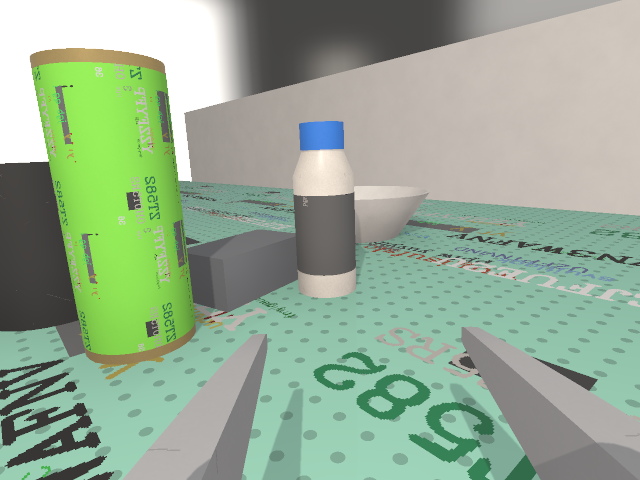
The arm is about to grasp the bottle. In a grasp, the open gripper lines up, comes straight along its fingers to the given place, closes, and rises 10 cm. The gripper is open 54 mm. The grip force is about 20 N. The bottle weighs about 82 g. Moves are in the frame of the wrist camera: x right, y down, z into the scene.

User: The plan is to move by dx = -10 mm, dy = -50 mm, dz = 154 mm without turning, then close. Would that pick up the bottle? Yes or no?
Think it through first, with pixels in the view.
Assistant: Open fingertips: (283, 207) and (363, 204)
Their height above the table: 56 mm
Way in: clear.
The fingers overlap it by 26 mm from their tips.
Width at the pads: 38 mm
Once gripped, the pads press on it head-on.
Weight: about 82 g
Center of mass: (324, 217)
The pads can hold that.
Answer: Yes
